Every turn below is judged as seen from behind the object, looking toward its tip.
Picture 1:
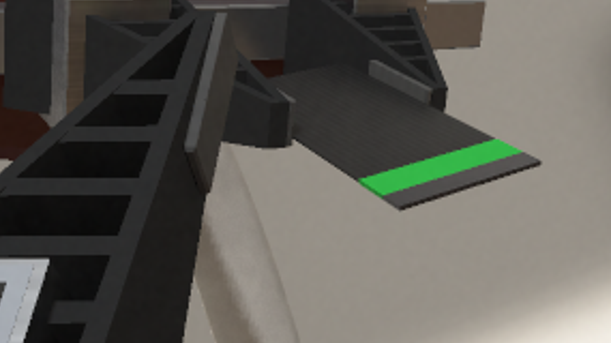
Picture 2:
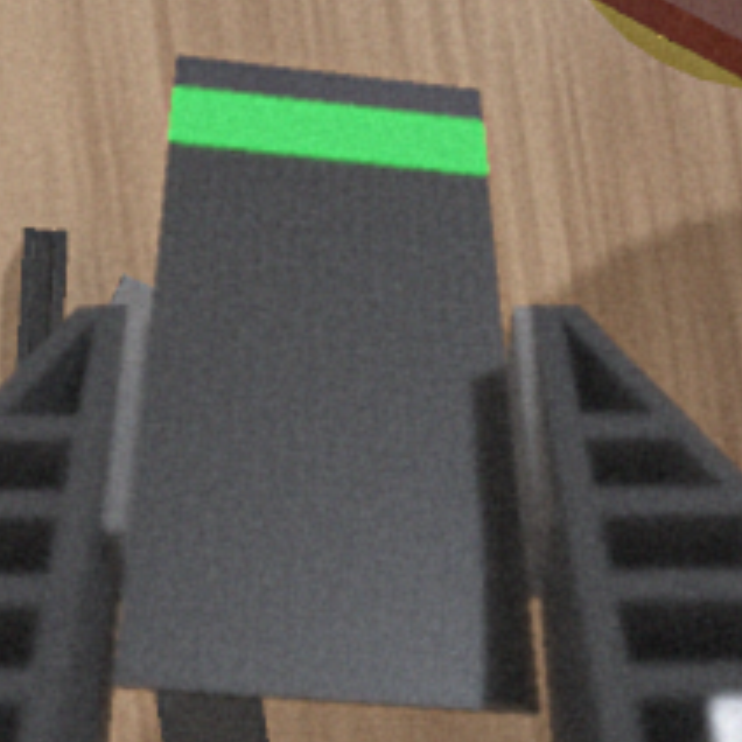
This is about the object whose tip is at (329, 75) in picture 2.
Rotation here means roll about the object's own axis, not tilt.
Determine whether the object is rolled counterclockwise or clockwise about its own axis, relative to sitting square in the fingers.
clockwise
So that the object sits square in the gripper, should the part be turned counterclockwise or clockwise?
counterclockwise
